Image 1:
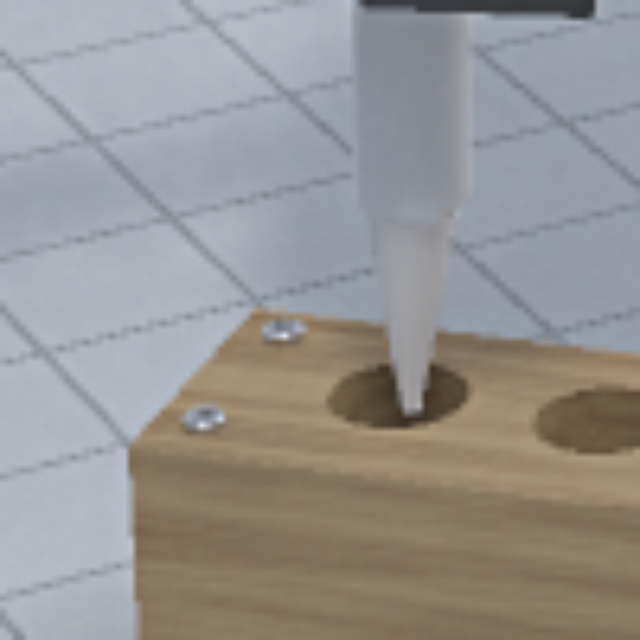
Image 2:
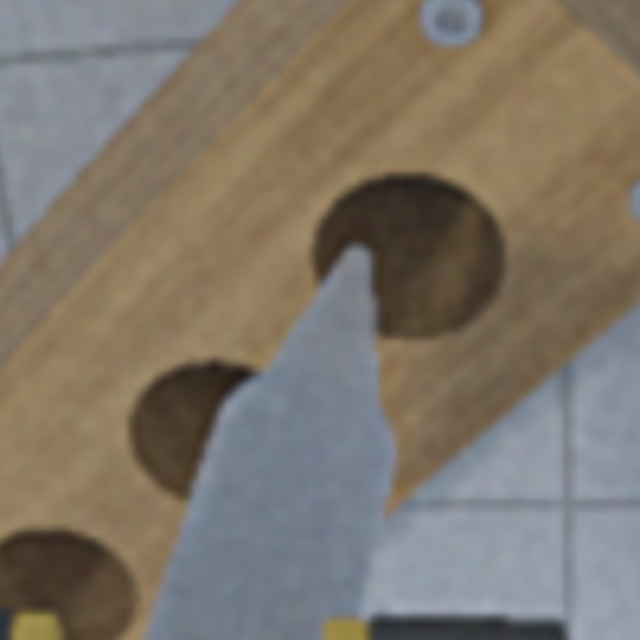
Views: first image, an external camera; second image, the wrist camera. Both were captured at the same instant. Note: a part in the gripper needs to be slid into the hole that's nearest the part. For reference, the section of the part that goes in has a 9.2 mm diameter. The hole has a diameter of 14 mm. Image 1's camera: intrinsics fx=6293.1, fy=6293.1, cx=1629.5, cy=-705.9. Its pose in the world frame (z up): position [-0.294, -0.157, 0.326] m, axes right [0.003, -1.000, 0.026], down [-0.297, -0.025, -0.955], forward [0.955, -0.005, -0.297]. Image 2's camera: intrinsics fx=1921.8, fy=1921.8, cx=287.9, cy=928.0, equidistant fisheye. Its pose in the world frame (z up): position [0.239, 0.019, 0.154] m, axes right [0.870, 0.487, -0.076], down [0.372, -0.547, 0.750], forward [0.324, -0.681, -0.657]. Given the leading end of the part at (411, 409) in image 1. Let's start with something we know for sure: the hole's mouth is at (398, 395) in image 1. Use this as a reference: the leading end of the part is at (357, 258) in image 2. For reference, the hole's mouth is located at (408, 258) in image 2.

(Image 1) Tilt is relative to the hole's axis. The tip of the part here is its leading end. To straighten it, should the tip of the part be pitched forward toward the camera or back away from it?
The tip should be pitched forward toward the camera.
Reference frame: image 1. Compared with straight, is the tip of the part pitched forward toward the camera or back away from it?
The tip is pitched back away from the camera.
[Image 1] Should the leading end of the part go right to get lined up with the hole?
no
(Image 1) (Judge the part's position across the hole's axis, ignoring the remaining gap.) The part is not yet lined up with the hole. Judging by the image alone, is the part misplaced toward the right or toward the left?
Toward the right
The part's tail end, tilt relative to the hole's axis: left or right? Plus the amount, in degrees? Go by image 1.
1.7° right
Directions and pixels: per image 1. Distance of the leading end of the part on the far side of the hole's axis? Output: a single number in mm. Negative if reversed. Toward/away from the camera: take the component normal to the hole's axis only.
-3.5
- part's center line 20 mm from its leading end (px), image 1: (411, 232)
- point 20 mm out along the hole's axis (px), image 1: (392, 212)
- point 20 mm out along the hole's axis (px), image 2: (400, 408)
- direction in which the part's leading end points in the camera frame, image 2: [0.16, -0.74, 0.65]
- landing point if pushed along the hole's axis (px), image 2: (357, 256)
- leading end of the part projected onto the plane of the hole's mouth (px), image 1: (411, 411)
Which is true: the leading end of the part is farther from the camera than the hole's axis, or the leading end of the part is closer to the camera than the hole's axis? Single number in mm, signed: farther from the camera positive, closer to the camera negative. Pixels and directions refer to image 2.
0.2
